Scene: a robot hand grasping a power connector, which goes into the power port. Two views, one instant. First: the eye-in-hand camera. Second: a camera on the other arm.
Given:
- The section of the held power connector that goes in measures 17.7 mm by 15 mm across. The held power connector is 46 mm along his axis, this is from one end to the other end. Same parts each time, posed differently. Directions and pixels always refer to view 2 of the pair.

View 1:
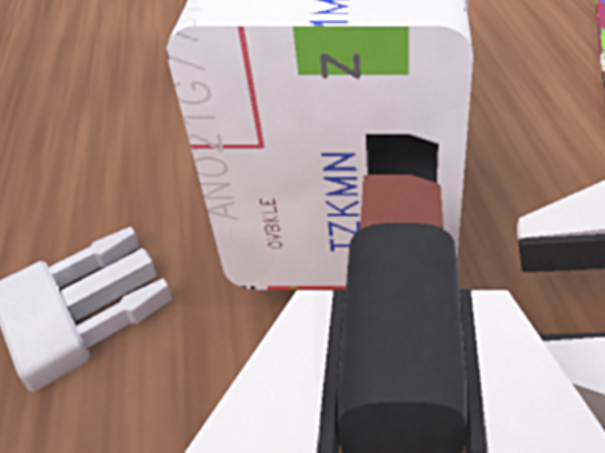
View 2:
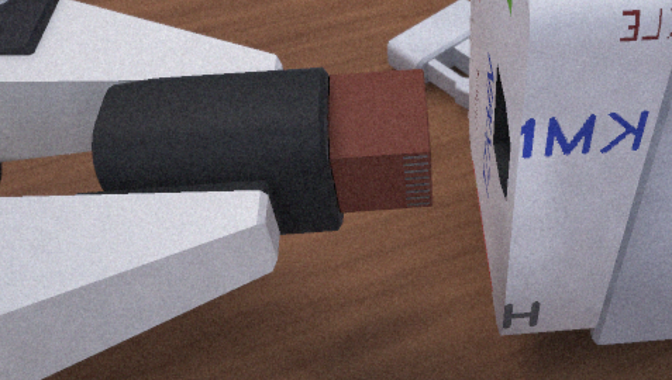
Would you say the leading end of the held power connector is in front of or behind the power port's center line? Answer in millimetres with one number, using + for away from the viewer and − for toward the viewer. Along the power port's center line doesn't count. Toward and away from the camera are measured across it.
0.0

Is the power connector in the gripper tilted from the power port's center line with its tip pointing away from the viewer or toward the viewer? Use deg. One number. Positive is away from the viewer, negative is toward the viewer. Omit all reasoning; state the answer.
0.0

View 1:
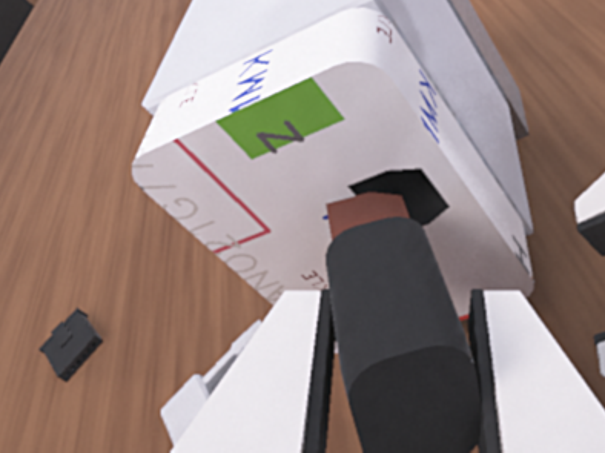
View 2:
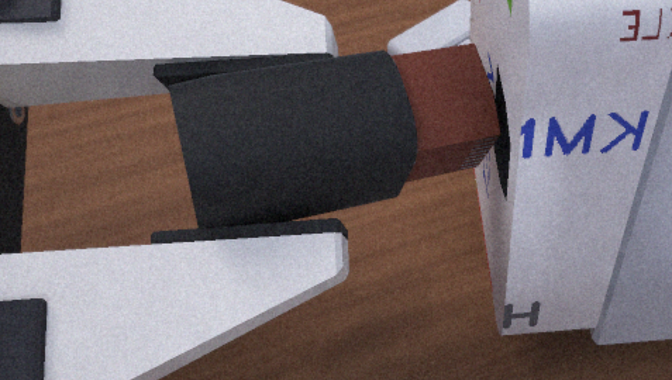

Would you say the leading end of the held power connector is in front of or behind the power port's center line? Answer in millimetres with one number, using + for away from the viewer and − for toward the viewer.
6.8

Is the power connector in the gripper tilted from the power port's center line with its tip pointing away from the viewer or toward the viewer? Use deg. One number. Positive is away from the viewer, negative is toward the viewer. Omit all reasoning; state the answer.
17.7

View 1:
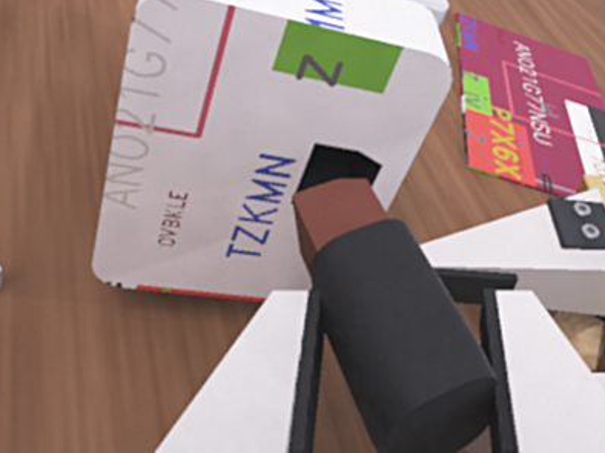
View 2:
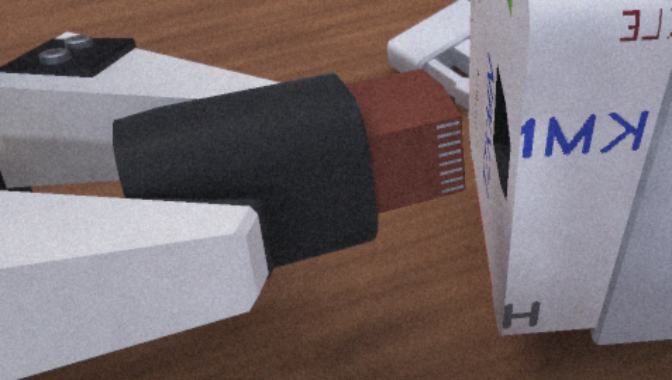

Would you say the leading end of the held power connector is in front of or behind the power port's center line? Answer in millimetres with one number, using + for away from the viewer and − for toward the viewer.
1.3

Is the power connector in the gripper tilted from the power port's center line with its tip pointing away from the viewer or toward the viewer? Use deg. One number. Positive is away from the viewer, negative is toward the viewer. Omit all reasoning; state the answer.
16.0
